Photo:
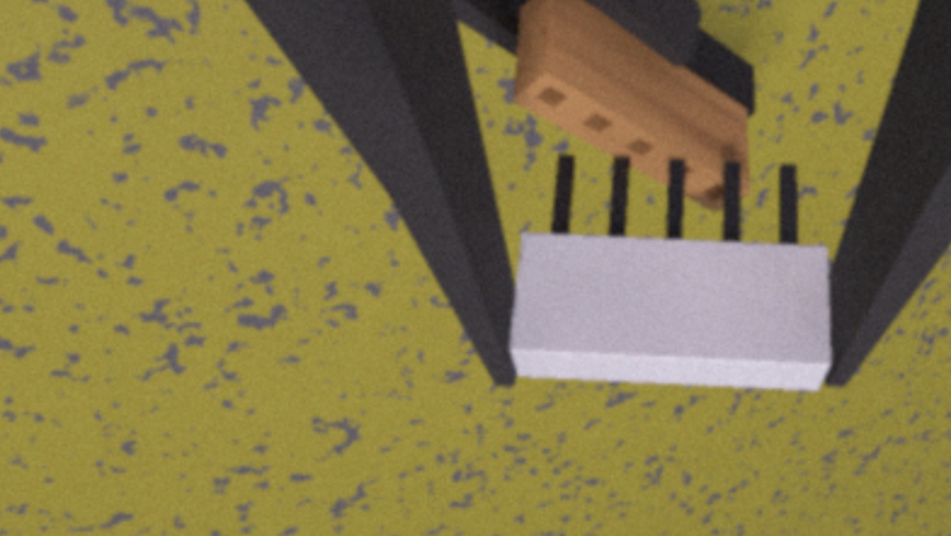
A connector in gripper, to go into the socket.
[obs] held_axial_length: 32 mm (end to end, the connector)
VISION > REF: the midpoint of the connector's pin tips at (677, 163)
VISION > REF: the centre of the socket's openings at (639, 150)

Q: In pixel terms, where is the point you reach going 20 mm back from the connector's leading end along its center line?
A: (671, 287)
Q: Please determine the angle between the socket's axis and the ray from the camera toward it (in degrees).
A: 53.9
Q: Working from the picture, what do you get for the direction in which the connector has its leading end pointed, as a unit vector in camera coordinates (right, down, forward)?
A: [0.05, -0.92, 0.39]
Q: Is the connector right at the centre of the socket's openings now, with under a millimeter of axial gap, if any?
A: yes
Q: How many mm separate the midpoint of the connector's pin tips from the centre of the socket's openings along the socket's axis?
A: 0.8 mm
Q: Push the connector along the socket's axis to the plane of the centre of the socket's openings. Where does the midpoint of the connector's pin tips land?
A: (677, 159)
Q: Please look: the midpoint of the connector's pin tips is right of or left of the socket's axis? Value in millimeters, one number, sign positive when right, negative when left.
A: +5.4
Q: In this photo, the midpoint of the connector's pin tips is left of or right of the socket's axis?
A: right
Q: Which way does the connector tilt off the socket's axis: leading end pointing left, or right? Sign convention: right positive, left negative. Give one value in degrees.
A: +2.1
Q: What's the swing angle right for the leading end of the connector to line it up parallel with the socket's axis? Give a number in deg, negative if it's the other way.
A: -2.1
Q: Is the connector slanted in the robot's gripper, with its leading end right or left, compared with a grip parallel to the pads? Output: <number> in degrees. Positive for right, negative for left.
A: +3.0
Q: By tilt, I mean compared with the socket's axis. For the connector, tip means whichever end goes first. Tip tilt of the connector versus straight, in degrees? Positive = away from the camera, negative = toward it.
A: -1.5°
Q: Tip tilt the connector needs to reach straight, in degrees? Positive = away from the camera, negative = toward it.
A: +1.5°
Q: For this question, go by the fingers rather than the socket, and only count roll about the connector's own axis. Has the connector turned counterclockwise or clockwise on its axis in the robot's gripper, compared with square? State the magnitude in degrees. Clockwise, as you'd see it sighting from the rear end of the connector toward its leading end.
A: 0.1 degrees counterclockwise
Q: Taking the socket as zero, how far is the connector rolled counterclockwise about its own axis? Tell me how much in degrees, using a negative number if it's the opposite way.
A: +42.8
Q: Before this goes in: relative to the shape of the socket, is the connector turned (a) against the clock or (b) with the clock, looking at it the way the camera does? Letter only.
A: a
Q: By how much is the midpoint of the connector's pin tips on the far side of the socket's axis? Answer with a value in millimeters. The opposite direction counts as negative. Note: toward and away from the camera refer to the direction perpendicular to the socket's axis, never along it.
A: +2.2
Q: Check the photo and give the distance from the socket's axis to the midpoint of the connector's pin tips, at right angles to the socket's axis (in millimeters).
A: 5.8
